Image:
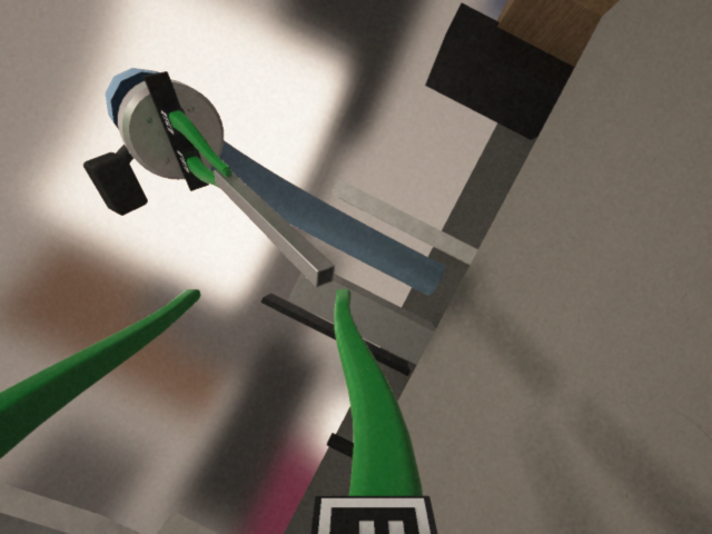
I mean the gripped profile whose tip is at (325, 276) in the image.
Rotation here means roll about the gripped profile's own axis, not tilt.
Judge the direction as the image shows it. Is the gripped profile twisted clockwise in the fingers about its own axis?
Yes
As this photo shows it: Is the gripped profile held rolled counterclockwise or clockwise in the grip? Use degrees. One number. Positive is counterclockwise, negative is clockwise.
-12
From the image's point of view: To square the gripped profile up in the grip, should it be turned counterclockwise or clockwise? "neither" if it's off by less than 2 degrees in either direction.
Counterclockwise
